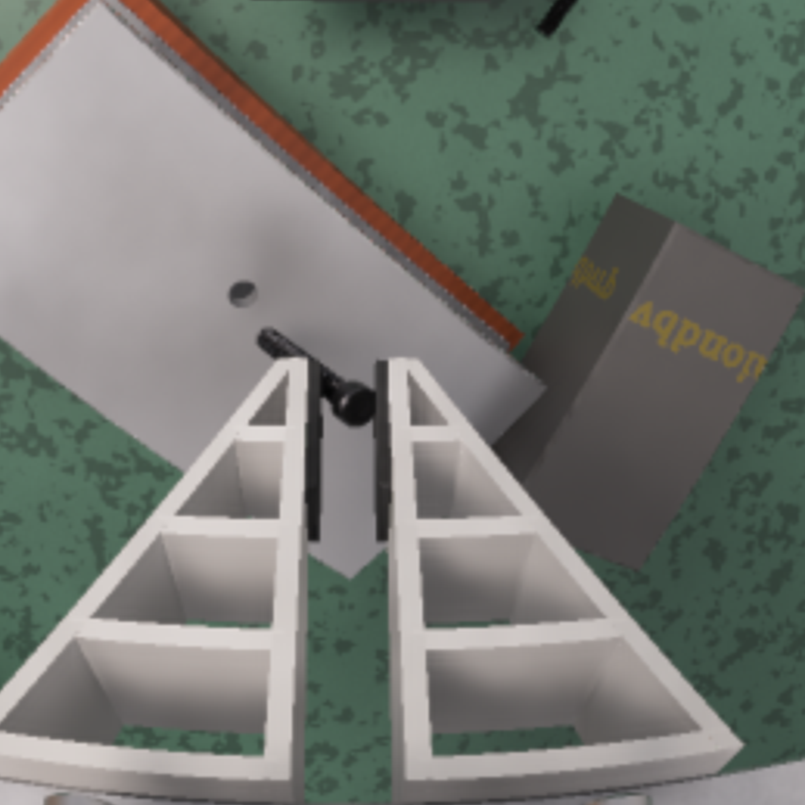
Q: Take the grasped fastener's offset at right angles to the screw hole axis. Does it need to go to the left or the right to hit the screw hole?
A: left
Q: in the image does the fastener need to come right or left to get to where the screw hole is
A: left
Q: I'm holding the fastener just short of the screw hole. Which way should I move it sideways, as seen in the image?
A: Left.
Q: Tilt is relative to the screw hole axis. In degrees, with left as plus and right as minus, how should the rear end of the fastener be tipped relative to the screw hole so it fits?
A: +16°
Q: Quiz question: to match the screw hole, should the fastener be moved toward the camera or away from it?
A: Toward it
